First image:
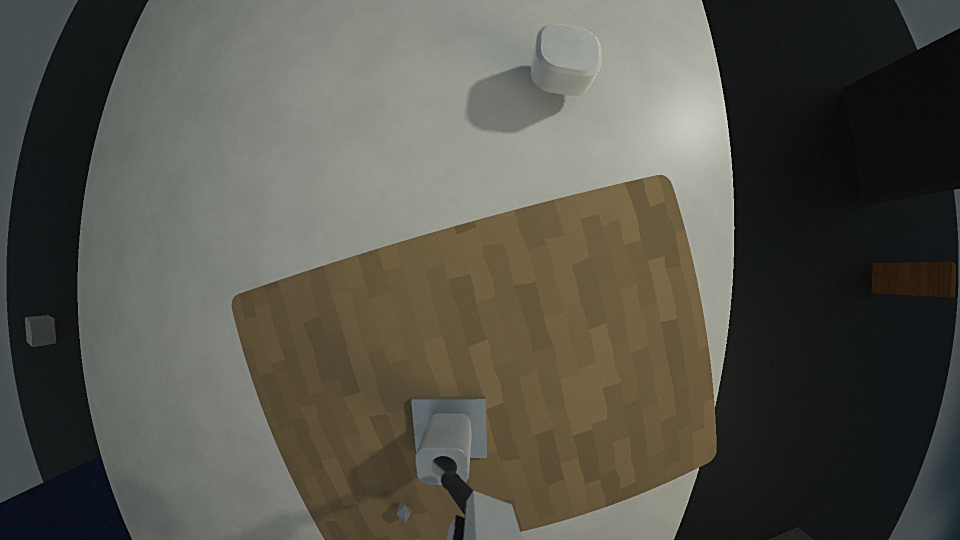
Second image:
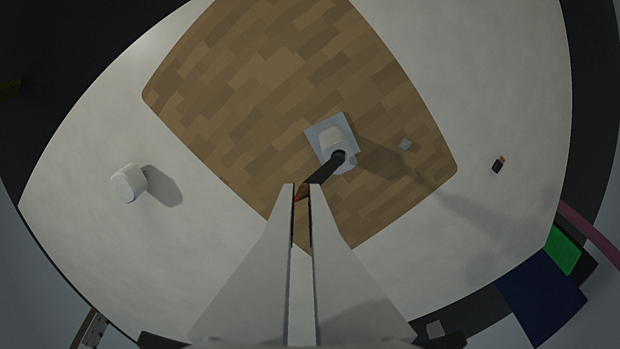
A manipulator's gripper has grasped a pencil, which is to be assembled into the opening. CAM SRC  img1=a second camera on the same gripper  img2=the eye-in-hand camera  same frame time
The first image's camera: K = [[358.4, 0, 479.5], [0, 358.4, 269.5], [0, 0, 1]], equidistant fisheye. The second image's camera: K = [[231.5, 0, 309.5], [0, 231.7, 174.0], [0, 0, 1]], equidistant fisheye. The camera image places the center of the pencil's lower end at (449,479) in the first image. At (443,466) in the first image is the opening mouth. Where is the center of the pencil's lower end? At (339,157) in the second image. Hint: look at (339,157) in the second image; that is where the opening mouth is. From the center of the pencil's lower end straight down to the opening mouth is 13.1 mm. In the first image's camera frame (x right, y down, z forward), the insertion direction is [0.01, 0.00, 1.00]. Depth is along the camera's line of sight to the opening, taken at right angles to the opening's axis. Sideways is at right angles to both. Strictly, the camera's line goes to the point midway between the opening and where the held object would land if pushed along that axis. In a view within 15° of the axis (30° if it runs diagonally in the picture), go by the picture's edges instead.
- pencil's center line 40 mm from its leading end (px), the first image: (462,494)
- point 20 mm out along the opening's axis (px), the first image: (440,484)
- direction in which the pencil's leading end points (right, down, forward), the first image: [-0.22, 0.38, 0.90]
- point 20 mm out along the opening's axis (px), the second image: (342,165)
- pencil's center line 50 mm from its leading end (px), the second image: (318,178)
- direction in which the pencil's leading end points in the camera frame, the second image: [0.41, -0.35, 0.84]
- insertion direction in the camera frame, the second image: [-0.03, -0.42, 0.90]
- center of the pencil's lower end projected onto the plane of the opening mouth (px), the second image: (337,152)
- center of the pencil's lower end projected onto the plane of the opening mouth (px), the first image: (451,468)
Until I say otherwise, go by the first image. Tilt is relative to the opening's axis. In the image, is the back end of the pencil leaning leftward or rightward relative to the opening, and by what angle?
Rightward, 9°
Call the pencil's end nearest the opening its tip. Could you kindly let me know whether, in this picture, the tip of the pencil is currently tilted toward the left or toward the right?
The tip is tilted toward the left.
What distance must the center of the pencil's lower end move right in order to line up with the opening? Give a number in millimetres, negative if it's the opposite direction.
-4.7
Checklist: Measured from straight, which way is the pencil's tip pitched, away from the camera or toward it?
The tip is pitched 24° away from the camera.
